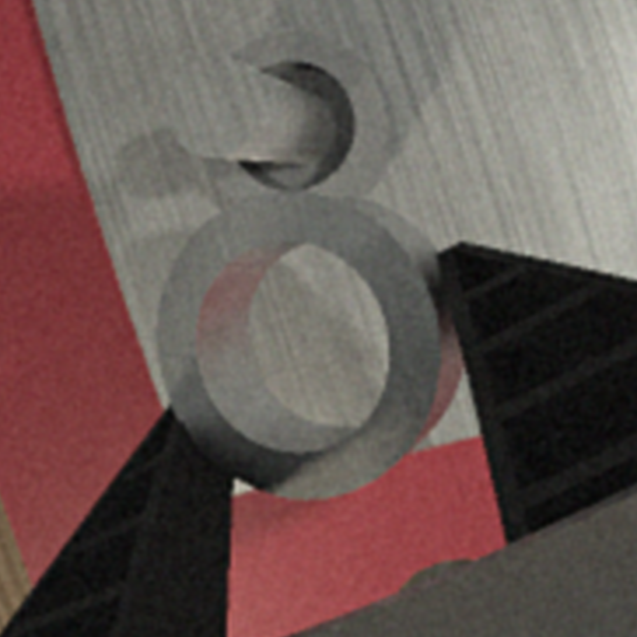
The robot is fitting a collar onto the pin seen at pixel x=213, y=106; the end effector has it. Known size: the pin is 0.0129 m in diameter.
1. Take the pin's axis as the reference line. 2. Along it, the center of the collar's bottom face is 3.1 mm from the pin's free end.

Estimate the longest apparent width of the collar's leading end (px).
274 px

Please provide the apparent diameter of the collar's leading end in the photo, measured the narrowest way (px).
252 px

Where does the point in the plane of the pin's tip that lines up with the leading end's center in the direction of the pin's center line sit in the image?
[336, 329]

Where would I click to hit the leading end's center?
[331, 334]

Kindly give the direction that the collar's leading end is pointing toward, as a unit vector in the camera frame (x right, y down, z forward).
[0.40, -0.12, 0.91]

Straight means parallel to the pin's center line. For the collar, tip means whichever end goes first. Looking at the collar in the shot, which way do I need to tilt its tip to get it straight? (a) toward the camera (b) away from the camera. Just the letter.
b

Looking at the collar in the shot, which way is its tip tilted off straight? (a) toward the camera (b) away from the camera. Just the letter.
a

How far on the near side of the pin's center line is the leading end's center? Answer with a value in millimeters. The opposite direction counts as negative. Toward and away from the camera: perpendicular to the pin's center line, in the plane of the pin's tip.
11.1

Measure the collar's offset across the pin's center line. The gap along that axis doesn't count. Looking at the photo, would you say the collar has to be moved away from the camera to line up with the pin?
Yes

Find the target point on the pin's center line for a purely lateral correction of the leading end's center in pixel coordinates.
[204, 104]

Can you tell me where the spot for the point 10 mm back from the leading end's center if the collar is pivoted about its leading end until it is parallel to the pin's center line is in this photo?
[312, 351]

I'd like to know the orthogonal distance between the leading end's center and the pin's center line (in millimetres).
31.8 mm
